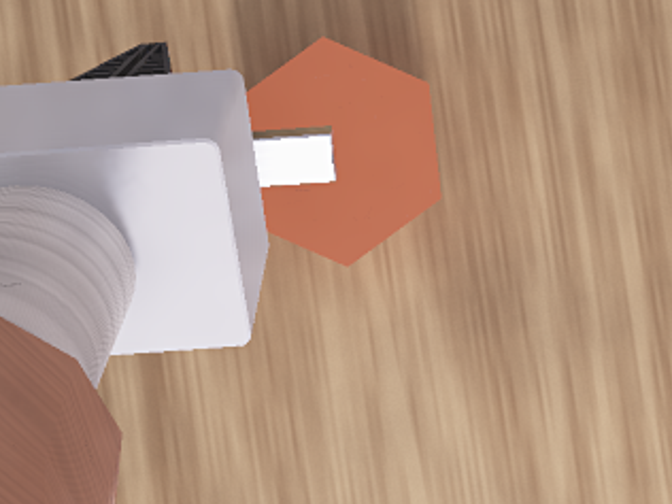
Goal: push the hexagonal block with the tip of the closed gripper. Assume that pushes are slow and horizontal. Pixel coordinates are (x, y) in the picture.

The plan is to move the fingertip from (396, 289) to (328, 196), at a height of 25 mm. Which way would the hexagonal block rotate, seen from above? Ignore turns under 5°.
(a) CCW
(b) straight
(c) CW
c
